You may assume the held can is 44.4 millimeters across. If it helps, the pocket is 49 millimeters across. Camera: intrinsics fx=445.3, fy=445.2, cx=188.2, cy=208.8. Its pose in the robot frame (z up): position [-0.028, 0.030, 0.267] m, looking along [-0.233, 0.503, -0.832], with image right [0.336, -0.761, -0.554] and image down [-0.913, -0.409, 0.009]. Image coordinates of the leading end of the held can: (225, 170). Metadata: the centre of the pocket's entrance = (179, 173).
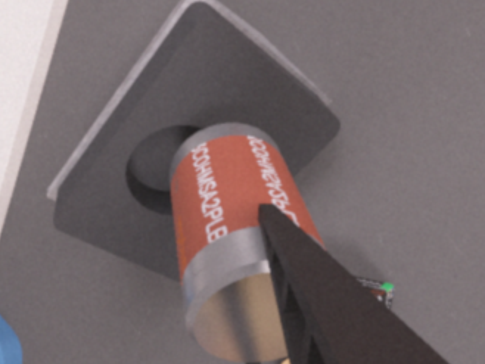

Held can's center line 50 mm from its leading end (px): (250, 262)
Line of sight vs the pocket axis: 34°
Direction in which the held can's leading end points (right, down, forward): [-0.10, -0.64, 0.77]
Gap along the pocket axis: 23.6 mm
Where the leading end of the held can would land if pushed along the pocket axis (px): (213, 141)
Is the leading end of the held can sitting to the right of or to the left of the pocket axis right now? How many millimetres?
Right, 18.8 mm
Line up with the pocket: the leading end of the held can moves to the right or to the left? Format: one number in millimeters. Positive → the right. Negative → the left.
-18.8
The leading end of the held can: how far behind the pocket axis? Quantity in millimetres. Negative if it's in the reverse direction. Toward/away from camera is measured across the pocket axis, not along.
-11.1
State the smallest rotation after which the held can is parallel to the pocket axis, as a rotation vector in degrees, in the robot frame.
[2, 1, 2]
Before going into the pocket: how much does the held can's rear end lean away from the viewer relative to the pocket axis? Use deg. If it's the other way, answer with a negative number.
+1
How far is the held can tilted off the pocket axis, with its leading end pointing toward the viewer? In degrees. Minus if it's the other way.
+1
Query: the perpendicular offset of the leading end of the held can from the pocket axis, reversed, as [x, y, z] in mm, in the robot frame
[-19.3, 9.9, 1.9]
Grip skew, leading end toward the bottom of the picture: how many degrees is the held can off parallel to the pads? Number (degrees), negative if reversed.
-16
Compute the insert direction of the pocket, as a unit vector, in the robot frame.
[0.33, 0.75, -0.57]
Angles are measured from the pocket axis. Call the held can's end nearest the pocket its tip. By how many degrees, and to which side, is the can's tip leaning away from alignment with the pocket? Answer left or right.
3 degrees, right
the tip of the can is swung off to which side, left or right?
right
